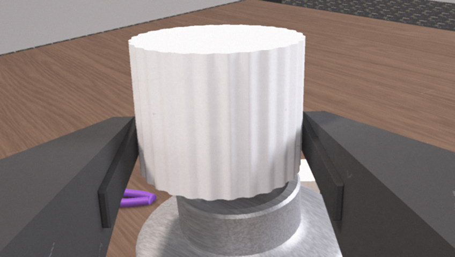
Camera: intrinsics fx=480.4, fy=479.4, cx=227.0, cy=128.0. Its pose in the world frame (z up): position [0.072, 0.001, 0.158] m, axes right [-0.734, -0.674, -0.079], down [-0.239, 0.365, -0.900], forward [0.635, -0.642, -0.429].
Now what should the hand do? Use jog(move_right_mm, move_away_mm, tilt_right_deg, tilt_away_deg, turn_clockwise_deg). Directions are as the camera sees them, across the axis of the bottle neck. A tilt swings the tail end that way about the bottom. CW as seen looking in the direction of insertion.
jog(3.6, 3.7, -3, -5, 0)
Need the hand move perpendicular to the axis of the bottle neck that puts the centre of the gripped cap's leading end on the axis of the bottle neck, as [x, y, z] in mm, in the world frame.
[0.1, -5.2, 0.0]
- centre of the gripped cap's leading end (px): [220, 162]
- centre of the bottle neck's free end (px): [237, 179]
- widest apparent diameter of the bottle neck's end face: 121 px
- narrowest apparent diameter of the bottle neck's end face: 63 px
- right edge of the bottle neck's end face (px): [297, 173]
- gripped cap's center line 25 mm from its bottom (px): [217, 55]
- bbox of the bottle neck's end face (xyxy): [177, 150, 297, 215]
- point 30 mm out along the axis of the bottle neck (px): [227, 61]
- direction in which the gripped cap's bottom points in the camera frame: [0.02, 0.94, 0.34]
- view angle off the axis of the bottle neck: 58 deg
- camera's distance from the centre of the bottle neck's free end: 11.8 cm
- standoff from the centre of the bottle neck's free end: 0.007 m
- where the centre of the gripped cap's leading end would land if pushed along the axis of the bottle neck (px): [223, 188]
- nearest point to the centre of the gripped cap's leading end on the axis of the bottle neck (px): [235, 153]
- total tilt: 7 deg
